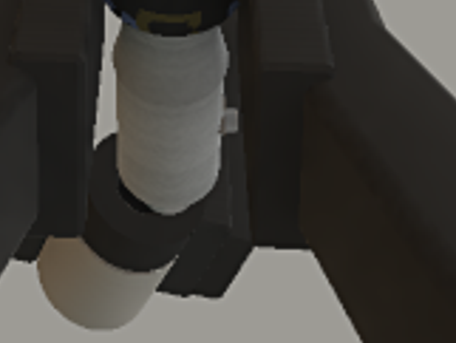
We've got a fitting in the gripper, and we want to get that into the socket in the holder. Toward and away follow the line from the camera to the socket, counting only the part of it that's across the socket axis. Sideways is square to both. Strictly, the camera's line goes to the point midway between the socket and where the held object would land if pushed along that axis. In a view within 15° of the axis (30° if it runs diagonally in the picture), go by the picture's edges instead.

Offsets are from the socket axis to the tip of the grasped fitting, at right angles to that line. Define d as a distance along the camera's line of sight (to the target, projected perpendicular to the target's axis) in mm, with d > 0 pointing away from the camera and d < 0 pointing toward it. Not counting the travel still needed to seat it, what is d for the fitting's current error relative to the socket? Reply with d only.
-4.9
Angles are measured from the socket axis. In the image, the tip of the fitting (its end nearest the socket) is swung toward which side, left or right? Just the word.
right
